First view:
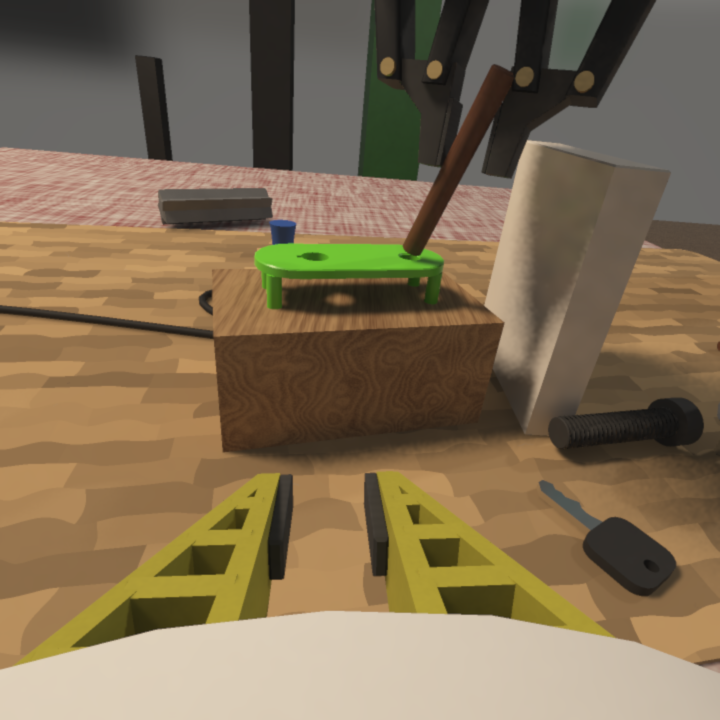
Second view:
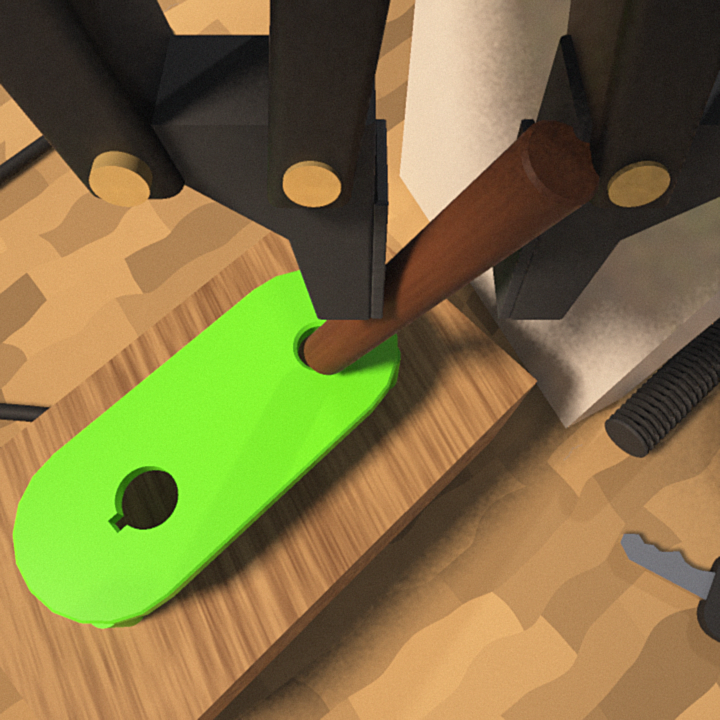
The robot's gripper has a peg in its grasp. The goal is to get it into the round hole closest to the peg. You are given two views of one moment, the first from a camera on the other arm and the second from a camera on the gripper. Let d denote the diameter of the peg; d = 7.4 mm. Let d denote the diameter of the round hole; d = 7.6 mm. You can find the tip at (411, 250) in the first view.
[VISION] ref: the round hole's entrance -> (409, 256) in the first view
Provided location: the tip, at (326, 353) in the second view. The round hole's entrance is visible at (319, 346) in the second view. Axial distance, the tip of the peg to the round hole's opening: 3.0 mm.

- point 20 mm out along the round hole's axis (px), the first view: (417, 200)
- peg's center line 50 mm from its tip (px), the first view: (484, 108)
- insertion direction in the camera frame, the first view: [-0.09, 0.87, 0.49]
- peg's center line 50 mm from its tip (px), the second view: (494, 216)
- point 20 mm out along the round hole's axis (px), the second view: (311, 291)
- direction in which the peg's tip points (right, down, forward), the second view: [-0.35, 0.24, 0.91]
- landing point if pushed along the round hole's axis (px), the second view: (326, 359)
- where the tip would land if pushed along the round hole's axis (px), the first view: (410, 258)
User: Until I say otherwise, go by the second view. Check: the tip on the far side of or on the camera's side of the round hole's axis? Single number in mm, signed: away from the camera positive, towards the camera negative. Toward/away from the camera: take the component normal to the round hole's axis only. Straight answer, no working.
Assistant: -2.5
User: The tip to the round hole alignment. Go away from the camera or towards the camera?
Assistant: away
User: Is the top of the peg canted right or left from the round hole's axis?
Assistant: right
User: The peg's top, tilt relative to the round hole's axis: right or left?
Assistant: right
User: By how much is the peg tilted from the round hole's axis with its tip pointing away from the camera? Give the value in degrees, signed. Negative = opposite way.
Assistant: 9
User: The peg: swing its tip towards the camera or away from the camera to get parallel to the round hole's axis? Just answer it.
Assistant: towards
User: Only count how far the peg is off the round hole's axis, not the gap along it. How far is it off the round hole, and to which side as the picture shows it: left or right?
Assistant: 0.8 mm to the right
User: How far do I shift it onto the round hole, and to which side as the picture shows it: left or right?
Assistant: 0.8 mm to the left
